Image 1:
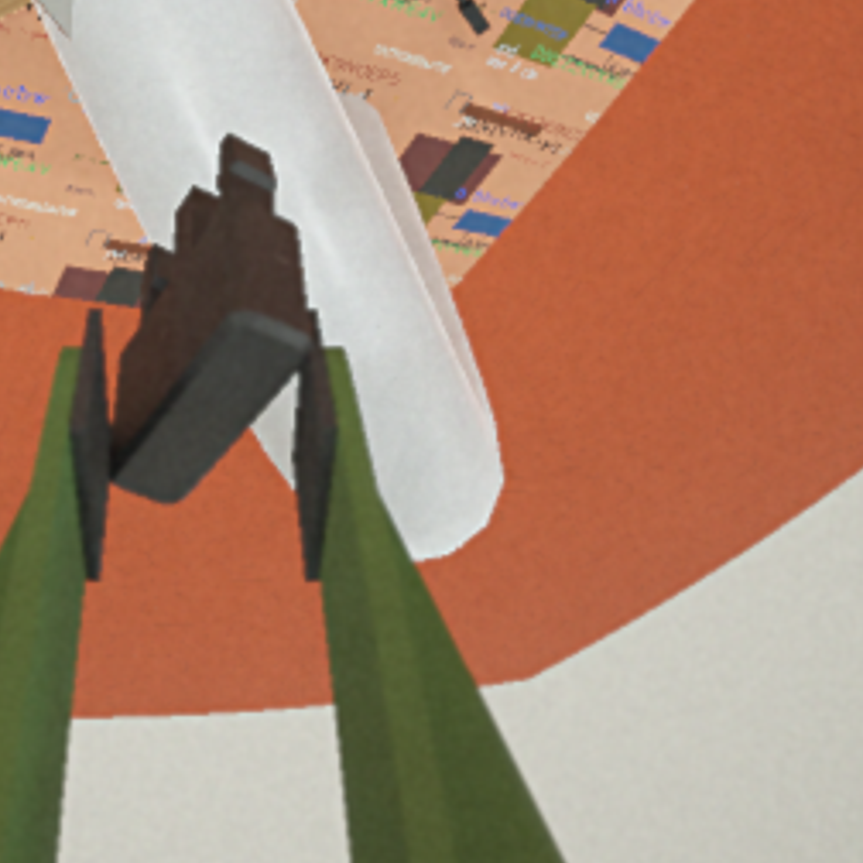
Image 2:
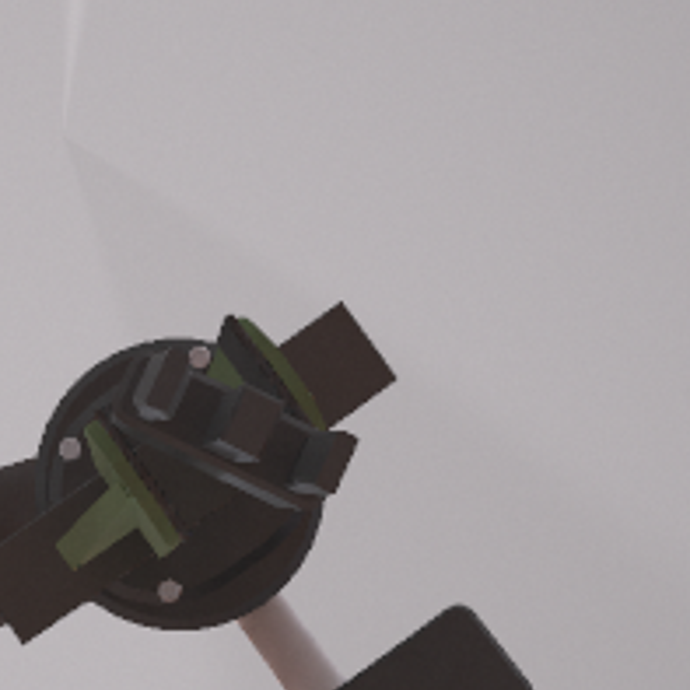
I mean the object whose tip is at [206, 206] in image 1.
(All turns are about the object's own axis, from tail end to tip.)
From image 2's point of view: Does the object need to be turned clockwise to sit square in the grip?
Yes
